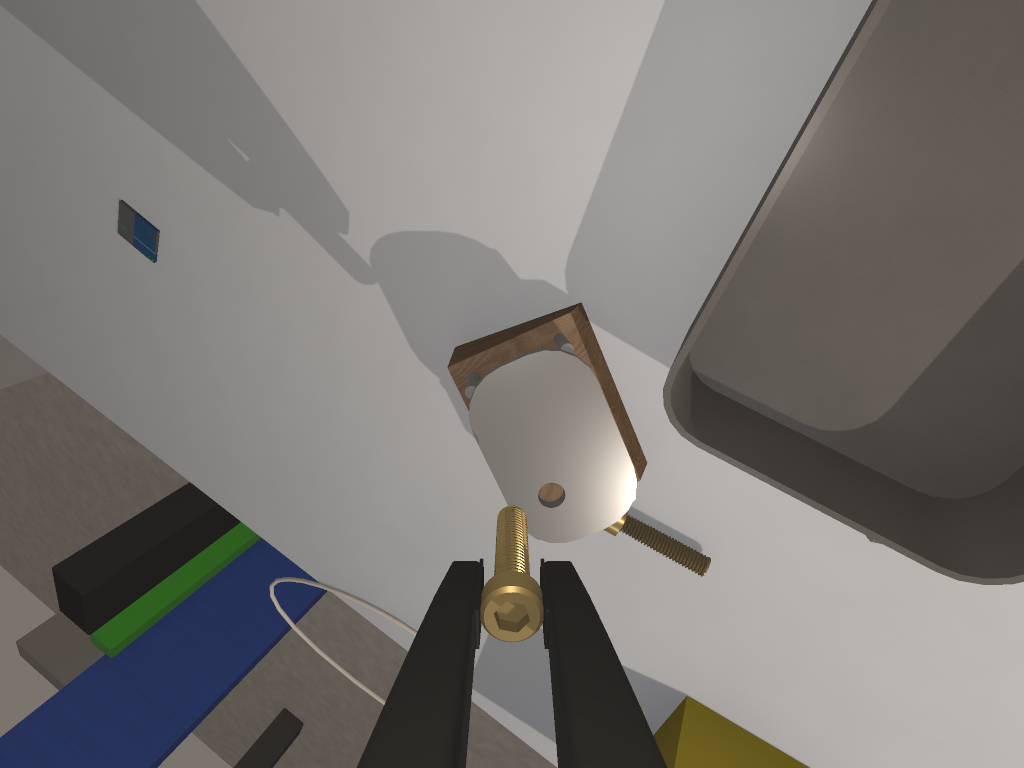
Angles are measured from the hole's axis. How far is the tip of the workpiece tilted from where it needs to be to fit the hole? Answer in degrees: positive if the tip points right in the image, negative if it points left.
+2°

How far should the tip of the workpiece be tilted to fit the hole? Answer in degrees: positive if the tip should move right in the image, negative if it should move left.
-2°

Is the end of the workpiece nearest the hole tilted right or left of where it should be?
right

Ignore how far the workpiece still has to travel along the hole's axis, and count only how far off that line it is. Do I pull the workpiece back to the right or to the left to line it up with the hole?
right

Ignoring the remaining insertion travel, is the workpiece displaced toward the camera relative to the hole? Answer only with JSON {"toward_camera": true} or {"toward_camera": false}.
{"toward_camera": true}

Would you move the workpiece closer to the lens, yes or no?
No

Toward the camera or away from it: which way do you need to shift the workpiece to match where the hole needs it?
Away
